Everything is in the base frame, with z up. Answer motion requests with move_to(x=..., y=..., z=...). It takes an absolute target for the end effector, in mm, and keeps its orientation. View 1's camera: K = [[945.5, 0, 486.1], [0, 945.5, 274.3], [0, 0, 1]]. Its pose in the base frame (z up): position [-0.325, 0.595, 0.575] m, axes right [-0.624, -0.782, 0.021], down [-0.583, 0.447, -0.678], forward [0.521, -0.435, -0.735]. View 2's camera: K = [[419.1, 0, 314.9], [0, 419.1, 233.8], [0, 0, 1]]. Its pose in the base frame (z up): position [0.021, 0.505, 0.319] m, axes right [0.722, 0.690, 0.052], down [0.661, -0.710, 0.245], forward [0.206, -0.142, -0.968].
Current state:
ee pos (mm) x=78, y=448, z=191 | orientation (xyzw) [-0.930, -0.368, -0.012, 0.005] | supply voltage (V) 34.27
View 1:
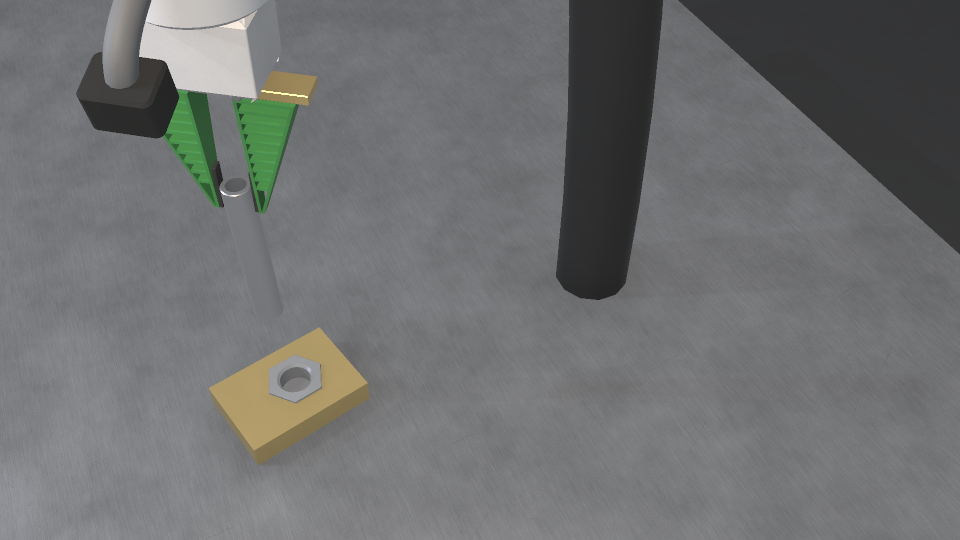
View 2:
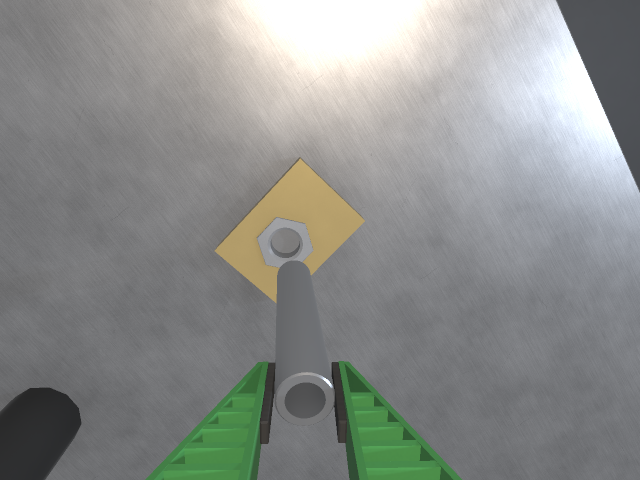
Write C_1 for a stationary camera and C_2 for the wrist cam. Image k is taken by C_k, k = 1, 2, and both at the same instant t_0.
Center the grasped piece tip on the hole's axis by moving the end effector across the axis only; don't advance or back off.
move_to(x=76, y=441, z=191)

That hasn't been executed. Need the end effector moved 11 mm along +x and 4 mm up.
move_to(x=89, y=448, z=195)
